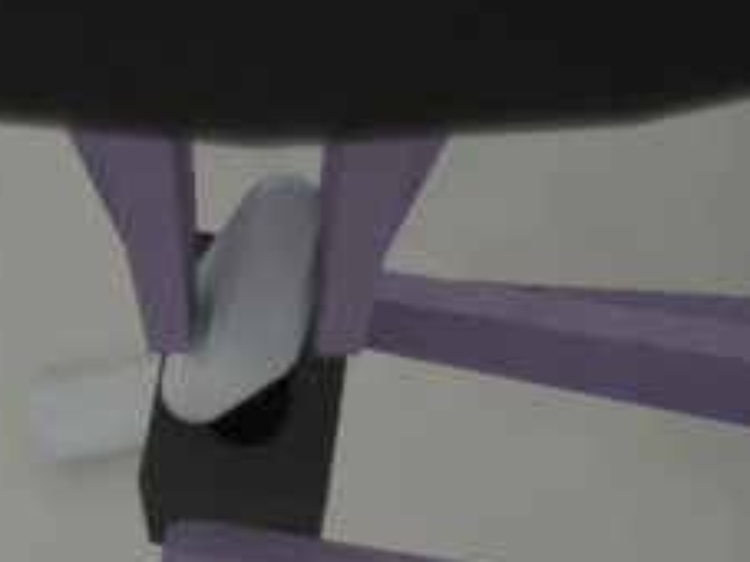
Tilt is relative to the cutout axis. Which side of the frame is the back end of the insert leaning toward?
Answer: Right
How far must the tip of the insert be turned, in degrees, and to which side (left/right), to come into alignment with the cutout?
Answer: 9 degrees, right
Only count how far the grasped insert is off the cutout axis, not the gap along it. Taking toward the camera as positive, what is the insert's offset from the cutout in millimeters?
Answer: -1.7 mm
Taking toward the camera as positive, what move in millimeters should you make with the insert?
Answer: 1.7 mm
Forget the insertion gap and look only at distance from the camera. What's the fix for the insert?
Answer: Move it toward the camera.
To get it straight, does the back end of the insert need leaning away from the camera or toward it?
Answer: Away from the camera
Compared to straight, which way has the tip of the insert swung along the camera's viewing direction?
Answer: Away from the camera
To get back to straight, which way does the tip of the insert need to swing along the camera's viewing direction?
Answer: Toward the camera
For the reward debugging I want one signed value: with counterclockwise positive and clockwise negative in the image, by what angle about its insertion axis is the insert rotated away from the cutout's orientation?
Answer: -4°
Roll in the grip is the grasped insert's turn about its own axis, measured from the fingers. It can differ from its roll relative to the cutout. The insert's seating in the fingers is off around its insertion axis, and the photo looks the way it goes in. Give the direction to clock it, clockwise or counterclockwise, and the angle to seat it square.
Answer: counterclockwise, 14°
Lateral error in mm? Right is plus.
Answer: -4.8 mm
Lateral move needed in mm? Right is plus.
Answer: 4.8 mm
